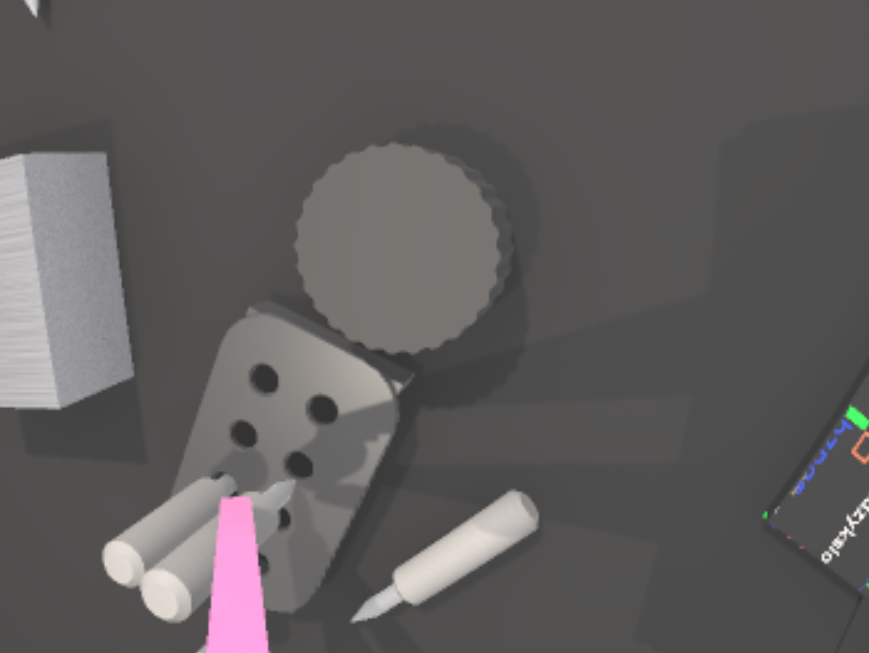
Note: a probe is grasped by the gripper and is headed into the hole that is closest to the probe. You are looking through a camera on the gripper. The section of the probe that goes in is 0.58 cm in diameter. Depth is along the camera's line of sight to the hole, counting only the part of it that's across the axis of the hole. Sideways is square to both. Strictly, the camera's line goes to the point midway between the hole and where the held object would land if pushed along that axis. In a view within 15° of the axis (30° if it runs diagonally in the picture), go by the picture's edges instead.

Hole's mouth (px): [298, 467]
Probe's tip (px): [294, 480]
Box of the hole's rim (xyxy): [284, 453, 312, 481]
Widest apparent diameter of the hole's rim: 30 px
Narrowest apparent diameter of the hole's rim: 26 px
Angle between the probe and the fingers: 28°
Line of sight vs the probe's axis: 32°
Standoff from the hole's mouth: 1.5 mm
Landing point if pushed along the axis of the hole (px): [296, 478]
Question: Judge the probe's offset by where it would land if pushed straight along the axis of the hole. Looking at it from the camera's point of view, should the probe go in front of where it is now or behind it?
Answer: front
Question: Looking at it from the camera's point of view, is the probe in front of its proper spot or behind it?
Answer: behind
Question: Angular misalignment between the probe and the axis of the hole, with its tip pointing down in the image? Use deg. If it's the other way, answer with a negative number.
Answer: 0
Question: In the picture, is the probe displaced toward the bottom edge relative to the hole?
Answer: Yes
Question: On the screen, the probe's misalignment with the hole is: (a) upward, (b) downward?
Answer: (b) downward
